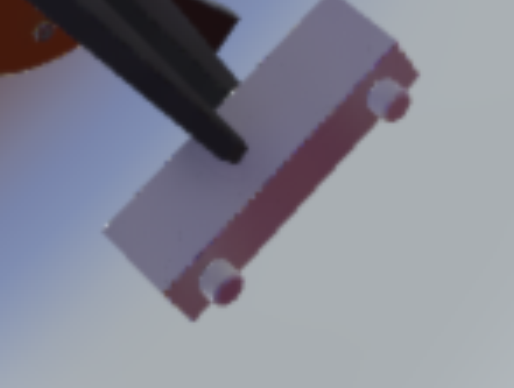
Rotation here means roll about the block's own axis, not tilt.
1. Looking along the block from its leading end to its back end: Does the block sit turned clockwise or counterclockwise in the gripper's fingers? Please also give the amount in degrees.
clockwise, 17°
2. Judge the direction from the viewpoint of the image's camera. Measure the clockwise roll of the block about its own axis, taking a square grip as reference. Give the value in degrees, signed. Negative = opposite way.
17
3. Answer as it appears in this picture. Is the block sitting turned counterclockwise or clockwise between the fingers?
clockwise
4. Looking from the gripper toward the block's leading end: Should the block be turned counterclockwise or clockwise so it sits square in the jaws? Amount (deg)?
clockwise, 17°
